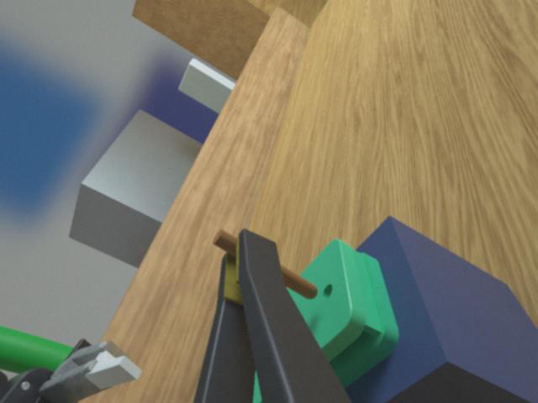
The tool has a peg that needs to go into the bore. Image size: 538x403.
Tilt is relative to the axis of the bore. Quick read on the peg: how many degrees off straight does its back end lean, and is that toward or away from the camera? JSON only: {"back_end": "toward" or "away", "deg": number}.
{"back_end": "toward", "deg": 2.7}
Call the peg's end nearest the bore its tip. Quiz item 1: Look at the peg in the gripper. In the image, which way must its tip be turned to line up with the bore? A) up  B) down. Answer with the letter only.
A
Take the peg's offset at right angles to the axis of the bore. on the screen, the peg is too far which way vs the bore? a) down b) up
a
